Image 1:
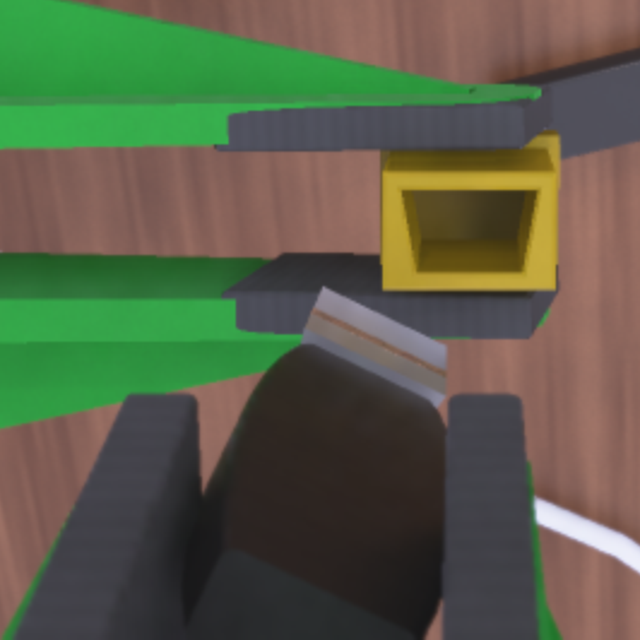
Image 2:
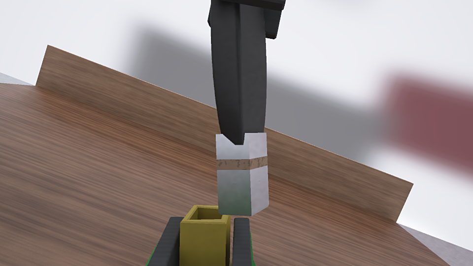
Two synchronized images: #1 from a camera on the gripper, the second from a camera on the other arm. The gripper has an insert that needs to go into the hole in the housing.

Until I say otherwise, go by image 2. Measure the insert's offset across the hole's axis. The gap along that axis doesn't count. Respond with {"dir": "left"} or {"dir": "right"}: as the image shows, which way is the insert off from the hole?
{"dir": "right"}

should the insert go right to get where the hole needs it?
no

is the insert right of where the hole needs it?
yes

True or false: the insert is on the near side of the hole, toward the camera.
True

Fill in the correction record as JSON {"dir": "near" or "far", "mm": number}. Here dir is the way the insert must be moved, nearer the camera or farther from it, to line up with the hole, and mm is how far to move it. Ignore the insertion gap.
{"dir": "far", "mm": 12.0}

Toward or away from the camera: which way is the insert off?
Toward the camera

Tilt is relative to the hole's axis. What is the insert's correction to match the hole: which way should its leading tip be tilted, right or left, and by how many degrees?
Left, 3.1 degrees
